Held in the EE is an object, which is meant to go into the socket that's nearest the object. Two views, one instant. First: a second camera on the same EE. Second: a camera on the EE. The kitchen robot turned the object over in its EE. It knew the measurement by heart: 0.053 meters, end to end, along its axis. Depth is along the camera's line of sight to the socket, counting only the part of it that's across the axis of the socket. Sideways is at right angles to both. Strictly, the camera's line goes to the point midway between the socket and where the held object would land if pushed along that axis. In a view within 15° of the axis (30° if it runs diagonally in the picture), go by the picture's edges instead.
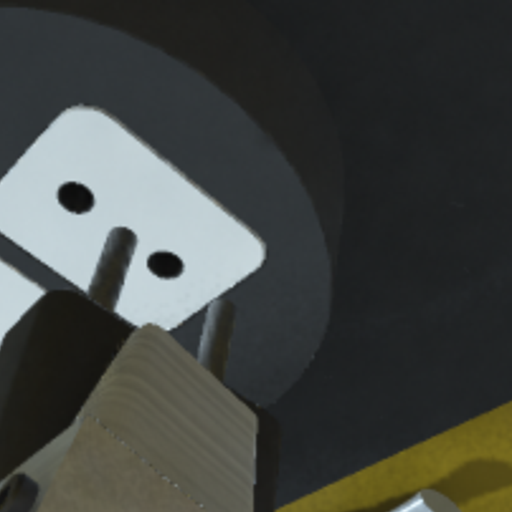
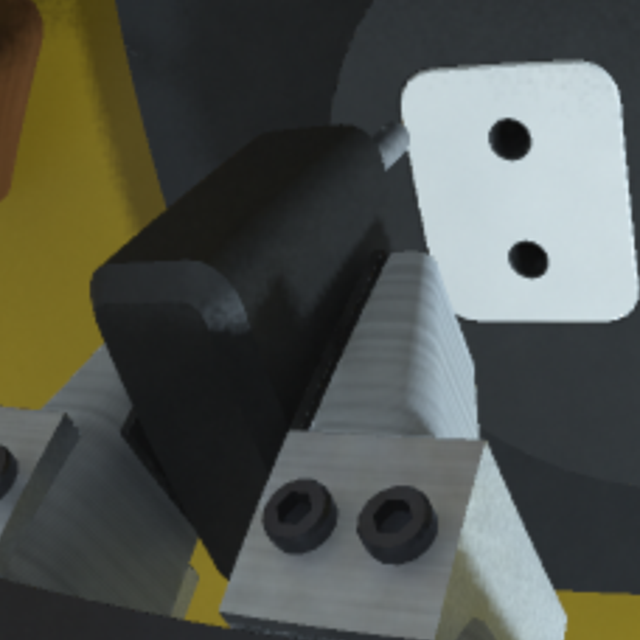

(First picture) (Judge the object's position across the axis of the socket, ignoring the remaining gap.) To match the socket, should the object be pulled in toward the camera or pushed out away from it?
Pushed out
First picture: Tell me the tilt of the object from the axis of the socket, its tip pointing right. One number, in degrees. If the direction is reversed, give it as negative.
0
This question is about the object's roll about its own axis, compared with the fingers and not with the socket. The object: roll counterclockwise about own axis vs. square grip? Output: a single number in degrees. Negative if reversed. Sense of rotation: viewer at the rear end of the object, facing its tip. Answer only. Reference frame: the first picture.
1
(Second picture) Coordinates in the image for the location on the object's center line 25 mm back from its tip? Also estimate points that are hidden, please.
[330, 300]
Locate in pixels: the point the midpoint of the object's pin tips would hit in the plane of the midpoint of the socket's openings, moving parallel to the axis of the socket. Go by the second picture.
[441, 167]
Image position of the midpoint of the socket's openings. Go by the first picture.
[121, 232]
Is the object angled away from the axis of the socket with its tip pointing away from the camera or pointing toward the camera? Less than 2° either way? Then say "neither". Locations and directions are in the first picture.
neither
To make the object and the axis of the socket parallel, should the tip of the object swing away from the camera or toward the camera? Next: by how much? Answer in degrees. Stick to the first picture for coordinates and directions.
0°
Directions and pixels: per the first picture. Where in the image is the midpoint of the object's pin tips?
[174, 272]
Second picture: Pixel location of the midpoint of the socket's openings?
[519, 201]
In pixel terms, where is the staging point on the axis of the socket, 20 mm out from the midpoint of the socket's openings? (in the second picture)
[475, 269]
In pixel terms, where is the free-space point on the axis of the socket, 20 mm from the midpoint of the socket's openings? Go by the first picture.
[87, 328]
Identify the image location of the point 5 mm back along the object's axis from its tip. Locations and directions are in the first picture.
[167, 297]
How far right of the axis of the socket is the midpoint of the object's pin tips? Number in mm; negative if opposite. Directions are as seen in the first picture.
9.8
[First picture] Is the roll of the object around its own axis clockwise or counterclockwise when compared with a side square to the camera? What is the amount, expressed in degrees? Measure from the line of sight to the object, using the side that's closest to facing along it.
26° clockwise
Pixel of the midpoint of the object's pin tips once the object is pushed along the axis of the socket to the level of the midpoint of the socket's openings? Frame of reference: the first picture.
[191, 217]
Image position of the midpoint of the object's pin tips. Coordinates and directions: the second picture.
[411, 202]
